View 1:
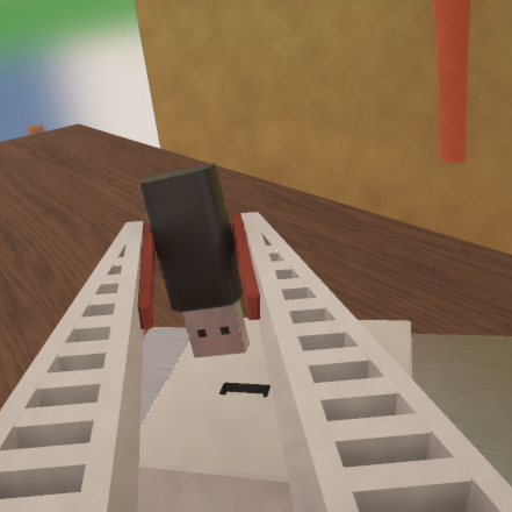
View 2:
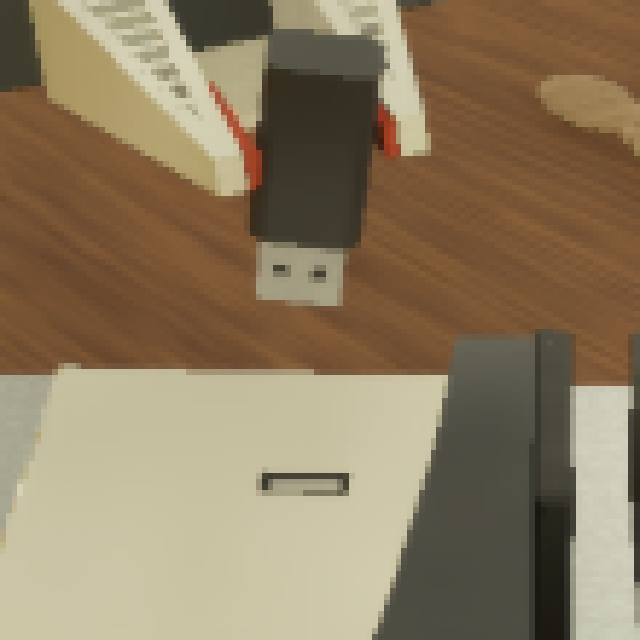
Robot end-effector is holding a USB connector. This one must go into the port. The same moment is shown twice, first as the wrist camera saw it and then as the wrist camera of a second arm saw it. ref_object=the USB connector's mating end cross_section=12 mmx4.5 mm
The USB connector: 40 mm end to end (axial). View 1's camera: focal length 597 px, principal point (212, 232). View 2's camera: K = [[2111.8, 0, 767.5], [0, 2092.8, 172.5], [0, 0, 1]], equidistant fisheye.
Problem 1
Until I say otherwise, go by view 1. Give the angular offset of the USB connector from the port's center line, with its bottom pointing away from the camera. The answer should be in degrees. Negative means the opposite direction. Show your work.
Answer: If it were straight, the USB connector would be seen about 58° from end-on
It's seen about 67° from end-on
Its top leans 67 - 58 = 9° away from the camera, so its bottom points towards the camera
Answer: -9
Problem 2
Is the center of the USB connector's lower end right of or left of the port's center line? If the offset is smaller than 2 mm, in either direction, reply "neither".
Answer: left
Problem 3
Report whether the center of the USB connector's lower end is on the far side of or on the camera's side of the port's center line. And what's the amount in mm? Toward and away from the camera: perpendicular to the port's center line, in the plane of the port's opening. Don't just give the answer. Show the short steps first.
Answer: View 1: bottom at (222, 351), port at (244, 389)
View 2: bottom at (298, 293), port at (304, 483)
Let g be the gap along the axis, d the offset away from view 1's camera, and s the offset to the right in view 1
s ≈ -3.9 mm
In view 1 it looks 8.7 mm out along the axis: 0.81 g + 0.59 d + 0.01 s = 8.7
In view 2 it looks 26.7 mm out along the axis: 0.8 g - 0.58 d - 0.13 s = 26.7
Solving: g = 21.8 mm, d = -15.1 mm
Answer: camera's side, 15.1 mm
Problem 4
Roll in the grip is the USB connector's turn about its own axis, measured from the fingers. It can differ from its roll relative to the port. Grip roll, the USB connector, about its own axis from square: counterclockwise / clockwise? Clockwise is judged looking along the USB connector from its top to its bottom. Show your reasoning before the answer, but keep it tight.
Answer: Across its bottom, its midline runs from (197, 354) to (248, 348)
Square in the fingers, that would run from (195, 358) to (248, 344)
So it's rolled about 19° clockwise
Answer: clockwise
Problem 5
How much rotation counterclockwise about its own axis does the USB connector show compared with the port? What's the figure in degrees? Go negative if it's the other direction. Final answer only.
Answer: 2
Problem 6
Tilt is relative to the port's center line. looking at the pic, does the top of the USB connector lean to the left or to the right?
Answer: left
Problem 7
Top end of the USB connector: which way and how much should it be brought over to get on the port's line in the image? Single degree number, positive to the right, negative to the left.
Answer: 5°
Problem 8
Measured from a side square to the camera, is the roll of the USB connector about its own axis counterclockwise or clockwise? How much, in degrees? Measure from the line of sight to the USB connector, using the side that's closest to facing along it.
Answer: clockwise, 21 degrees
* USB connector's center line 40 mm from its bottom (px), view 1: (177, 174)
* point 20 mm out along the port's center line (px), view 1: (234, 321)
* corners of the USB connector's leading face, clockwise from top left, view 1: (199, 349), (250, 344), (246, 353), (194, 358)
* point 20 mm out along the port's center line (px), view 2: (297, 364)
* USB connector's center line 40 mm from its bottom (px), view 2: (325, 54)
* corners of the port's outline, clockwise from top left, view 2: (261, 471), (351, 473), (348, 495), (257, 493)
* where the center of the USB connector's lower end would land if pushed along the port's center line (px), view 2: (304, 419)
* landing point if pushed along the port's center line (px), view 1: (235, 431)
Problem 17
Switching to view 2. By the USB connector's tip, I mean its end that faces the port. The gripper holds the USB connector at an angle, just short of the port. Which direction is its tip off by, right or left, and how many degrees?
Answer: Left, 7 degrees
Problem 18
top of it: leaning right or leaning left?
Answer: right
